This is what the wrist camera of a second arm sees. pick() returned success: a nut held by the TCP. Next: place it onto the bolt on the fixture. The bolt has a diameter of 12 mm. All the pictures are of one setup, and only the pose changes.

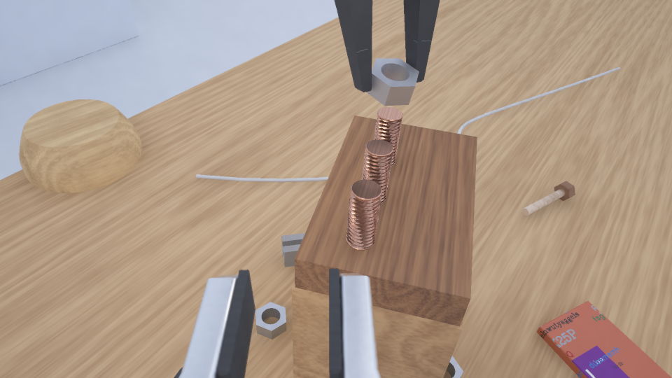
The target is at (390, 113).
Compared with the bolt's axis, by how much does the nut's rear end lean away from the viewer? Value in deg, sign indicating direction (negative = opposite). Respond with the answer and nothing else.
-7
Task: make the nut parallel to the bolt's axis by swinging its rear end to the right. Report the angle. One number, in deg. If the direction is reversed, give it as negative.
-8
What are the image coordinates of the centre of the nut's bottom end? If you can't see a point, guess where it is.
(389, 91)
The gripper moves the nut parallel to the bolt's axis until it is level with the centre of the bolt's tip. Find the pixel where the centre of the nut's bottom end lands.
(385, 115)
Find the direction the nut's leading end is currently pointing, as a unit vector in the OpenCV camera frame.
[-0.17, 0.64, 0.75]
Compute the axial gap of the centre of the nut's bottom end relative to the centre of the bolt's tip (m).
0.012 m

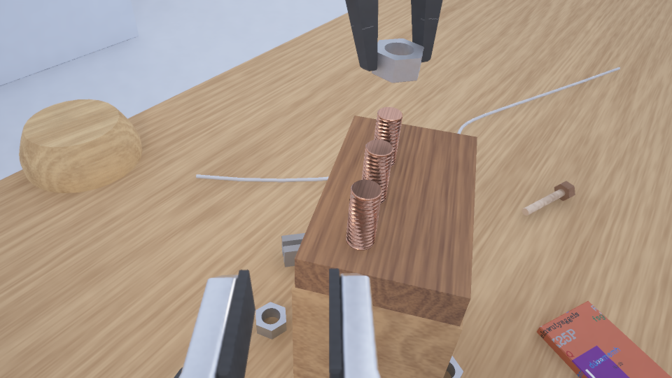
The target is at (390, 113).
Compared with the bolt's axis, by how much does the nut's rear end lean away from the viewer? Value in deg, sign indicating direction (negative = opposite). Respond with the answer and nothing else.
0
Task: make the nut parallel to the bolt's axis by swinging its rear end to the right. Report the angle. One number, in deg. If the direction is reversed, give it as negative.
0
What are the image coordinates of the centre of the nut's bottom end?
(396, 71)
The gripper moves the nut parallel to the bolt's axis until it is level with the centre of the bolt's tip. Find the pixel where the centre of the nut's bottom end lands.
(390, 113)
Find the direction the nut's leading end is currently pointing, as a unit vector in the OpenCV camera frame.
[-0.05, 0.75, 0.65]
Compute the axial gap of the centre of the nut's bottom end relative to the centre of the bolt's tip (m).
0.021 m

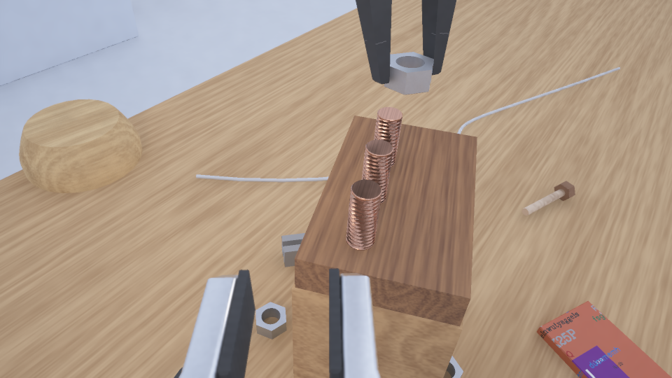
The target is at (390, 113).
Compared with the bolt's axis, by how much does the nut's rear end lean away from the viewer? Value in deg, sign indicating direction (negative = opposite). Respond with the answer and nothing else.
2
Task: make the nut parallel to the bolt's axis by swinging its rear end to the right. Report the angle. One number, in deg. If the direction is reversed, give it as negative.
3
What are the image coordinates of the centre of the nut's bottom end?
(407, 83)
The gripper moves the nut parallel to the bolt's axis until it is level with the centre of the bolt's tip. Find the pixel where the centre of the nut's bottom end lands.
(403, 111)
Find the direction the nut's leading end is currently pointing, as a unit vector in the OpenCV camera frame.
[-0.01, 0.78, 0.62]
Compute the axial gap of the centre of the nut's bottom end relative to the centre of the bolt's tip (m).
0.014 m

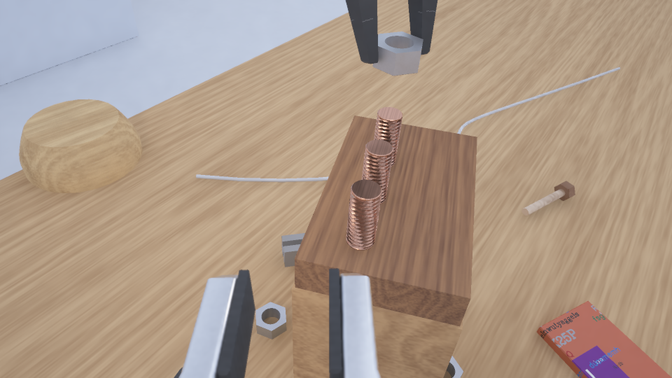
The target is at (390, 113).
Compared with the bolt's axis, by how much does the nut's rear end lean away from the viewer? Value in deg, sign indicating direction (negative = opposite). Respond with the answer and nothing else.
-1
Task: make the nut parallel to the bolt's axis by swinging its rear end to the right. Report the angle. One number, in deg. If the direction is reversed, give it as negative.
1
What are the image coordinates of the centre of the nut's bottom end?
(396, 64)
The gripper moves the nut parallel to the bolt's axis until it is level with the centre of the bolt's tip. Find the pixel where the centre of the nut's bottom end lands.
(390, 107)
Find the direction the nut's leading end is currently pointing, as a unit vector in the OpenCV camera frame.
[-0.04, 0.75, 0.66]
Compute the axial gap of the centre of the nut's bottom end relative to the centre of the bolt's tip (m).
0.022 m

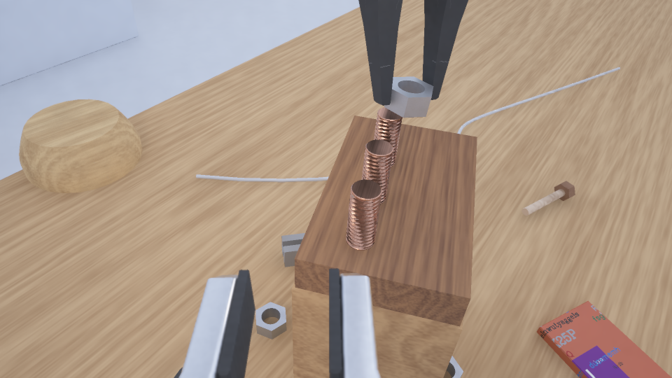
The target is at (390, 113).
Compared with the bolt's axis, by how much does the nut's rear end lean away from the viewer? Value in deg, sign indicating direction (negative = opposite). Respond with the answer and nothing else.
3
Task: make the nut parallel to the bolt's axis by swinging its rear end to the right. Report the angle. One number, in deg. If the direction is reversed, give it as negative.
-4
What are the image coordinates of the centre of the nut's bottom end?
(406, 106)
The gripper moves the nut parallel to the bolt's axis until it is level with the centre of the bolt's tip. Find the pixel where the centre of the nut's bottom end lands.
(405, 109)
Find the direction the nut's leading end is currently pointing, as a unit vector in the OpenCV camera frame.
[-0.13, 0.77, 0.62]
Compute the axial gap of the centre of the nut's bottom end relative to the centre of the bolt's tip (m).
0.002 m

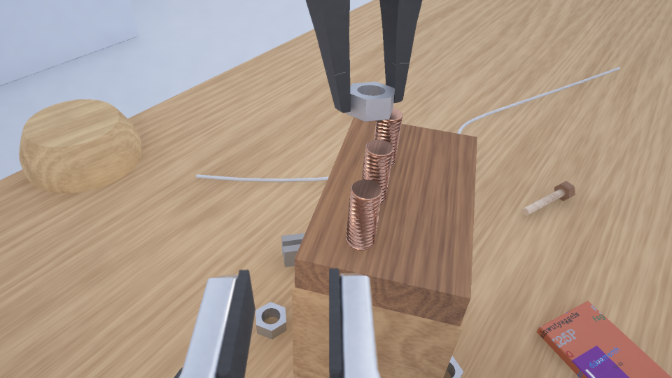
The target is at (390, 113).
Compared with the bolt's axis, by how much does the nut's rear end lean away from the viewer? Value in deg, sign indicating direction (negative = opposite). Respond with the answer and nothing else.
7
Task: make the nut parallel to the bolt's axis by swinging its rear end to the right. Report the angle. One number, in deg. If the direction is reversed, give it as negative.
2
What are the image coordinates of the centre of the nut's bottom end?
(369, 111)
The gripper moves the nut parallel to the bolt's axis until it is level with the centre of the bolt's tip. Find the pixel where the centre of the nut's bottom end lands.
(369, 115)
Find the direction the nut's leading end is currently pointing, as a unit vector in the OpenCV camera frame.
[-0.02, 0.84, 0.55]
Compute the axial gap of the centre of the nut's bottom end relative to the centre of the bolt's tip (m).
0.002 m

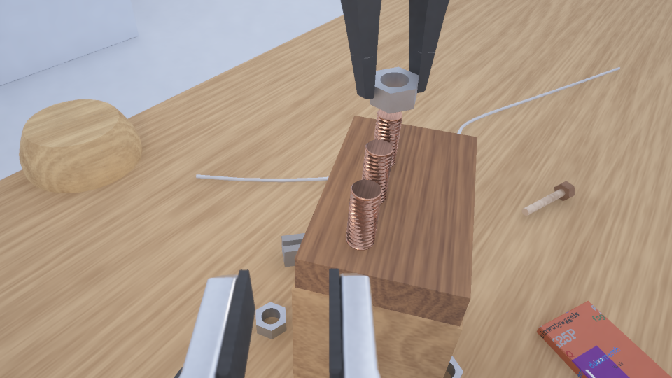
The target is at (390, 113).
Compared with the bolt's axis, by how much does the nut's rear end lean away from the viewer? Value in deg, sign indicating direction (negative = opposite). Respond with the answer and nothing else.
-3
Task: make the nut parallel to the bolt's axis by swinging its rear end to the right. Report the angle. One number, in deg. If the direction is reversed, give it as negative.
4
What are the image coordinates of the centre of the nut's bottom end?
(393, 100)
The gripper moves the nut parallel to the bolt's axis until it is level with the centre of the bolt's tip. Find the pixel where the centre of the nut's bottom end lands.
(391, 115)
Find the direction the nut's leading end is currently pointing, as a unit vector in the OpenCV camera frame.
[0.03, 0.72, 0.69]
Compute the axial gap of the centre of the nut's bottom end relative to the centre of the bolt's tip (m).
0.008 m

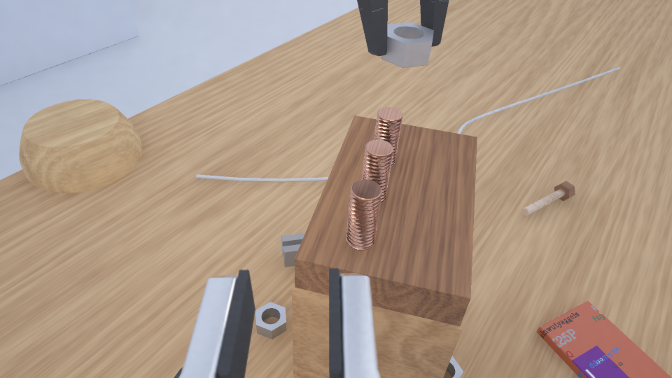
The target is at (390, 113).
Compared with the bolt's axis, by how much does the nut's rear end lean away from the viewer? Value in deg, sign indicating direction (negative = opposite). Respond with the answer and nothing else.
0
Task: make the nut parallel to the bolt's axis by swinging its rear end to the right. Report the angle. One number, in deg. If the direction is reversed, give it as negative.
0
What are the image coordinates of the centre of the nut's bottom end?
(405, 56)
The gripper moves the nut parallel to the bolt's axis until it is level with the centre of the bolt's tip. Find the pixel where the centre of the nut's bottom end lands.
(396, 115)
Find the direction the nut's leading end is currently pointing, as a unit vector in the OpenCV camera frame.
[-0.05, 0.75, 0.65]
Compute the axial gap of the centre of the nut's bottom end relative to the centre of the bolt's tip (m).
0.029 m
